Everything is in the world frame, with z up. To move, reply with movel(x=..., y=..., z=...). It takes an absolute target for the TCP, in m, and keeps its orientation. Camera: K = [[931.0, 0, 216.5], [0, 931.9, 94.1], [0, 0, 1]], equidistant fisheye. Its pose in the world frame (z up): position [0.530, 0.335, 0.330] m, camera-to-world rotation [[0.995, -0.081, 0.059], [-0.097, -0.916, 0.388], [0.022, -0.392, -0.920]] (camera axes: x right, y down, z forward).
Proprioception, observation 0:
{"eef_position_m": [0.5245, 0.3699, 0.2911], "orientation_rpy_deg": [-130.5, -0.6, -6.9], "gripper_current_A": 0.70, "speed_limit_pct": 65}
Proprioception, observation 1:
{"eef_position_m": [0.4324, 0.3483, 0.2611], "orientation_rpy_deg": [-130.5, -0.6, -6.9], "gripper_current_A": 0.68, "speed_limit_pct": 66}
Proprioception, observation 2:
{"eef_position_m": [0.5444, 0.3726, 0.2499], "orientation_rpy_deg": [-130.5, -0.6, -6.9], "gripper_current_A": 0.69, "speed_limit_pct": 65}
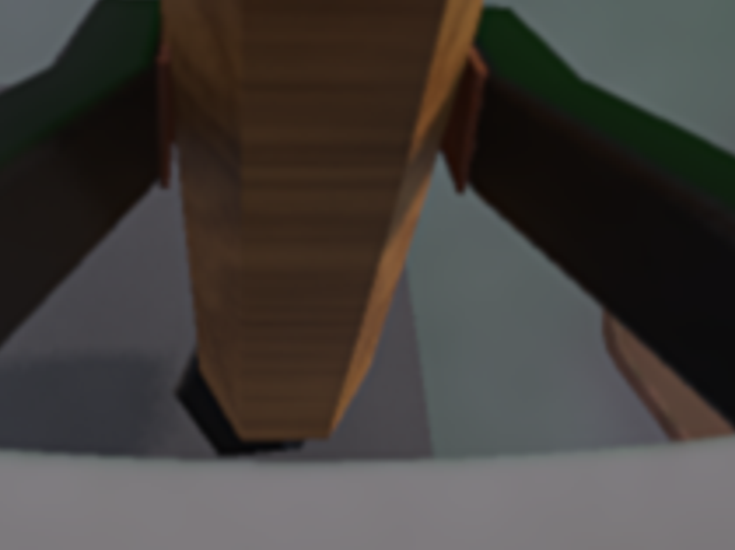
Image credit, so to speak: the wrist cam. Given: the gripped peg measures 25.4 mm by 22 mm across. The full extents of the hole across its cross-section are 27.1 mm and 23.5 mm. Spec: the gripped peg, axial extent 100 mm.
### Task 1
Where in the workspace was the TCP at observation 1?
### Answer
[0.4324, 0.3483, 0.2611]
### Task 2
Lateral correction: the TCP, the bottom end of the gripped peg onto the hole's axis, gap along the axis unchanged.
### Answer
movel(x=0.5406, y=0.3721, z=0.2499)
